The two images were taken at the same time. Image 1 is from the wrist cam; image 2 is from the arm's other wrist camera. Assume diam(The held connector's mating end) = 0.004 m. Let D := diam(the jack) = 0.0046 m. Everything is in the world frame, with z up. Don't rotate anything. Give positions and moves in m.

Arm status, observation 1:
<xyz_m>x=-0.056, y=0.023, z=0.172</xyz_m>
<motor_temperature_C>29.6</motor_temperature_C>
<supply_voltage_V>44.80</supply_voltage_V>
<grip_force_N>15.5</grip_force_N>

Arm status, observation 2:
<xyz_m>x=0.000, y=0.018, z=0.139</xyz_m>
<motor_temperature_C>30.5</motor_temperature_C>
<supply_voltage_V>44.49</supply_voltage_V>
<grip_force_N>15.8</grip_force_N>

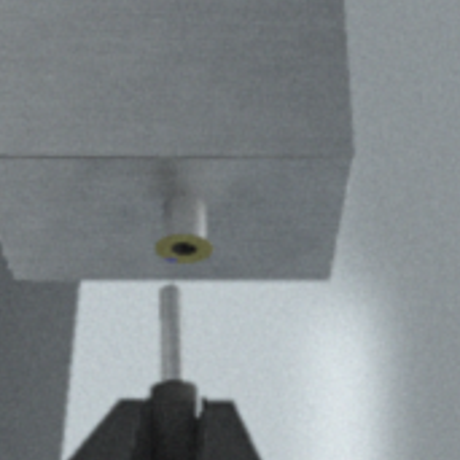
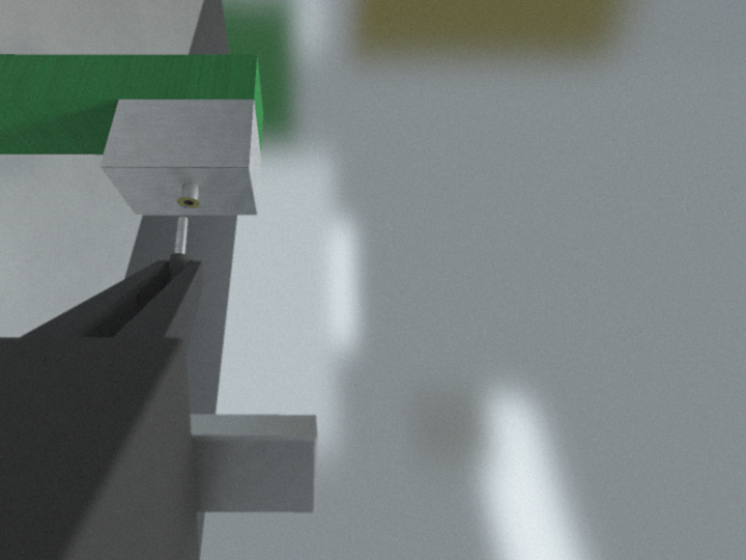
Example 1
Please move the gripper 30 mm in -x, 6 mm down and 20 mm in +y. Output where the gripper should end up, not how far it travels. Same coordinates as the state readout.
x=-0.030, y=0.038, z=0.133
